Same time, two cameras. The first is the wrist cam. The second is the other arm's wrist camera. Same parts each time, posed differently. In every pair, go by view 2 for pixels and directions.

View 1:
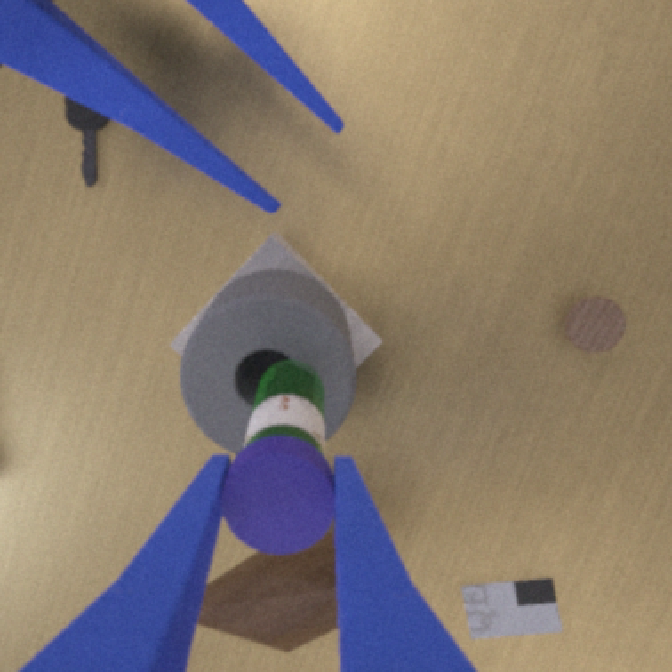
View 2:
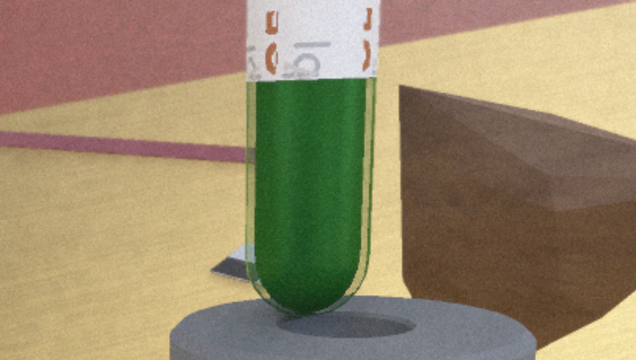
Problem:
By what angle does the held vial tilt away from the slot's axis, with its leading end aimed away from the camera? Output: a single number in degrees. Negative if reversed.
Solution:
0
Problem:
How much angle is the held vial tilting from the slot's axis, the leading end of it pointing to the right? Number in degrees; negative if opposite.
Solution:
0
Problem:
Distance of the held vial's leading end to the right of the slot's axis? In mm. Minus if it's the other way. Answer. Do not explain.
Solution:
-7.2
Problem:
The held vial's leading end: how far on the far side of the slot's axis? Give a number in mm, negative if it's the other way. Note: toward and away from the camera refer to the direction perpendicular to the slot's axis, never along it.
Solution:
+5.7

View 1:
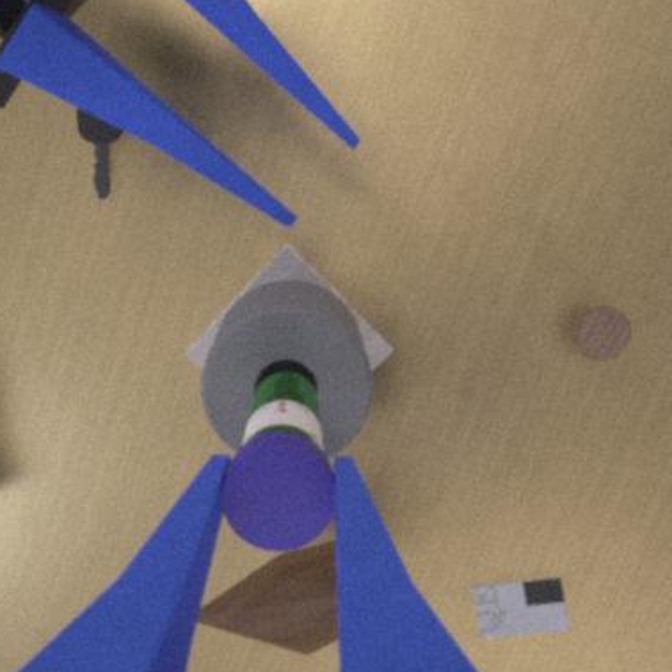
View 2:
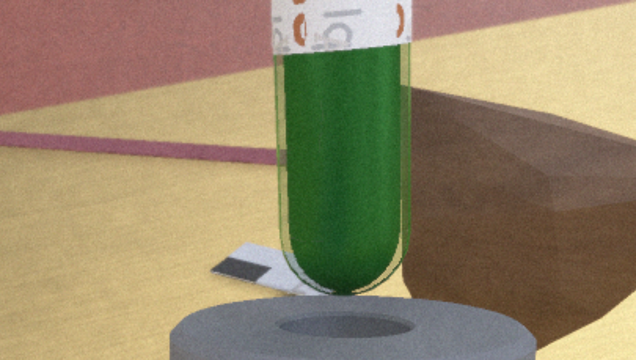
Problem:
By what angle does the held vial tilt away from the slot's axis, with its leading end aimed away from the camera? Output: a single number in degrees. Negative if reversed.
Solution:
+3
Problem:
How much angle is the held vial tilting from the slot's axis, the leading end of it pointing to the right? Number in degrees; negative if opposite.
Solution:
+3
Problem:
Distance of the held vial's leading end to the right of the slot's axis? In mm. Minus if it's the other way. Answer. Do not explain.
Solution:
-0.1
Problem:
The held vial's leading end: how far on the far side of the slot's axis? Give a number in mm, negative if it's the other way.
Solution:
-0.1

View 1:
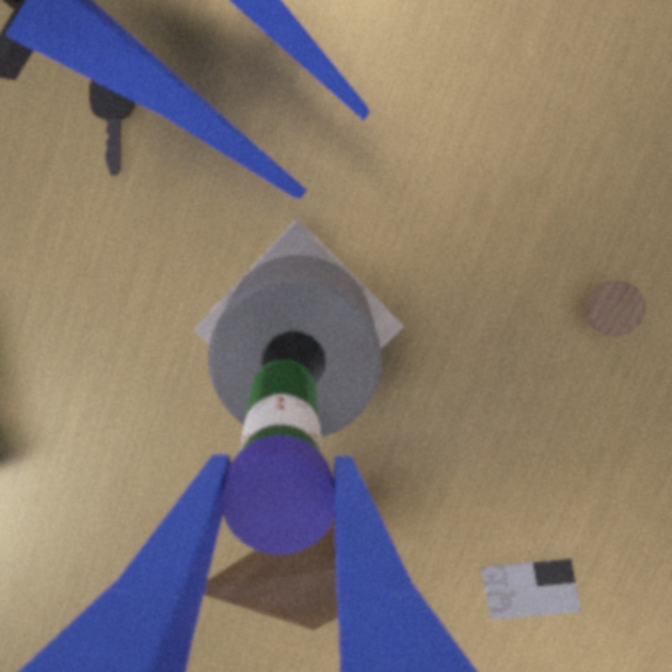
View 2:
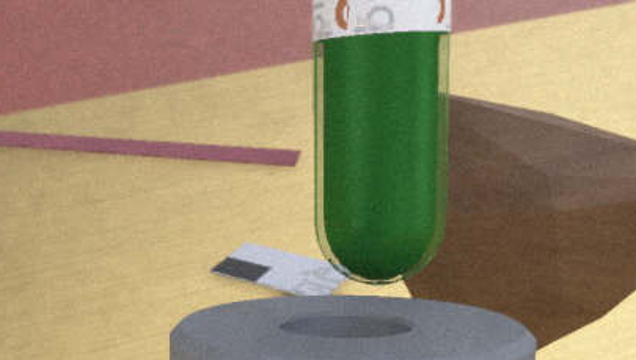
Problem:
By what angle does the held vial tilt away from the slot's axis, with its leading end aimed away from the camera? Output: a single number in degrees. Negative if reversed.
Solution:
-1
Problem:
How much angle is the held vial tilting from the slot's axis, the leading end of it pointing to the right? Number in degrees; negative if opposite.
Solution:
+2
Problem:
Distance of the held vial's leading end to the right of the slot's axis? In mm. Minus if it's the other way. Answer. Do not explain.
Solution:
+5.8
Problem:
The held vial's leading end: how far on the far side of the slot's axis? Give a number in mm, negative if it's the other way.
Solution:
+2.0

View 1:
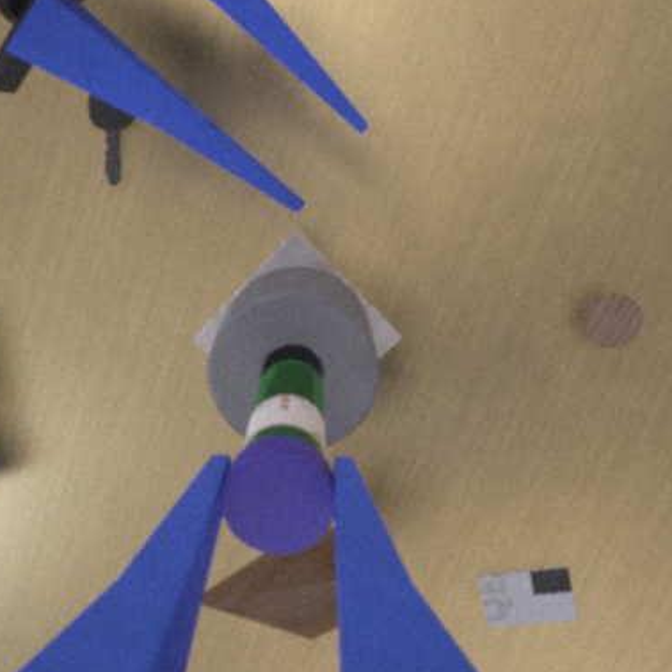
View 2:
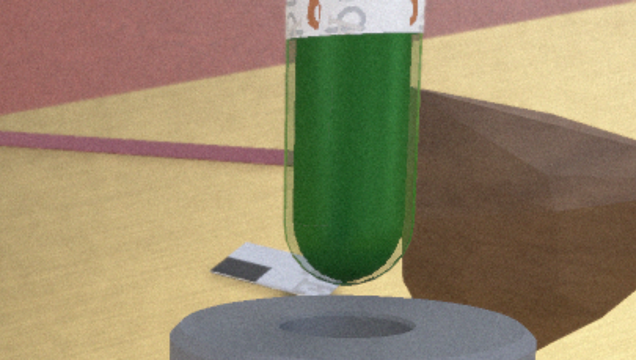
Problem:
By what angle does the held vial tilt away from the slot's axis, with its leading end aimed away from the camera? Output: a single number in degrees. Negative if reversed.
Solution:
0
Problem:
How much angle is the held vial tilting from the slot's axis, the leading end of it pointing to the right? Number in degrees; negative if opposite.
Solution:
0
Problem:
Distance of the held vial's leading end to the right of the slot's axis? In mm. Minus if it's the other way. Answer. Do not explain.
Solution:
0.0
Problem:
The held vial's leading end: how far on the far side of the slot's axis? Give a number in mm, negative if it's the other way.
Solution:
0.0
